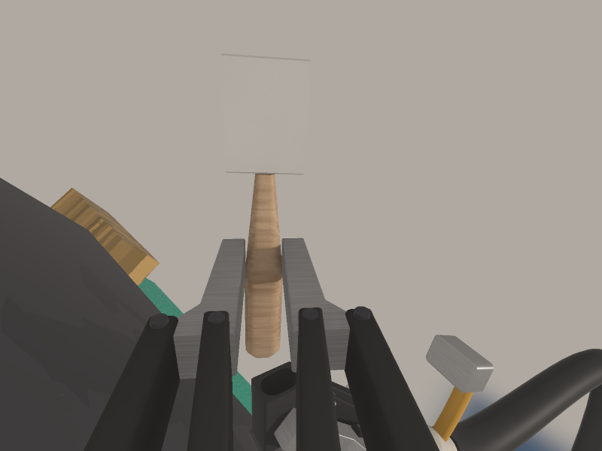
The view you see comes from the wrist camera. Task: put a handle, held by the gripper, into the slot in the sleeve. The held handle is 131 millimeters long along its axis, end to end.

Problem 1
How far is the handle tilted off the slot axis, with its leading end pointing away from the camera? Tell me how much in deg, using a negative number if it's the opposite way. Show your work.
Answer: If it were straight, the handle would be seen about 45° from end-on
It's seen about 45° from end-on
Its back end leans 45 - 45 = 0°
Final answer: 0

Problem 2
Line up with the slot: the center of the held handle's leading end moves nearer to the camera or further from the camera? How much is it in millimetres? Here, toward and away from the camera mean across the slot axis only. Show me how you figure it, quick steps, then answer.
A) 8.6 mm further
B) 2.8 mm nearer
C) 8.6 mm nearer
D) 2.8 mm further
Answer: Leading end at (262, 353), slot at (278, 381)
Gap along the axis ≈ 9.4 mm
Pushed straight in, it lands at (262, 367)
Its miss has a component of 14.2 px further from the camera
Scale that way ≈ 1.65 px/mm
Offset = 14.2 / 1.65 = 8.6 mm
Final answer: C

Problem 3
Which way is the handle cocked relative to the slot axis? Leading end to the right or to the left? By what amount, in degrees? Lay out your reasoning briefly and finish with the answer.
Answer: Leading end at (262, 353)
50 mm back along its center line: (263, 265)
If it were straight, that would be at (262, 265)
The difference has a component of 1.1 px to the right
At about 2.33 px/mm, that's 1.1 / 2.33 = 0.5 mm
Its back end leans asin(0.5 / 50) = 1° that way, so its leading end points to the left
Final answer: Left, 1°

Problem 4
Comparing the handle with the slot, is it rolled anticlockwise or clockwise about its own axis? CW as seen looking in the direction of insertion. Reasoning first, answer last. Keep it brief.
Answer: Across its leading end, its midline runs from (252, 353) to (272, 352)
Matched to the slot, that would run from (253, 356) to (271, 349)
So it's rolled about 26° clockwise
Final answer: Clockwise

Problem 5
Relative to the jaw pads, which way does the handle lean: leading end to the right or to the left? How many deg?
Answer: Left, 1°

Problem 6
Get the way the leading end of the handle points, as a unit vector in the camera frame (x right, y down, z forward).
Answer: [-0.06, 0.92, 0.40]
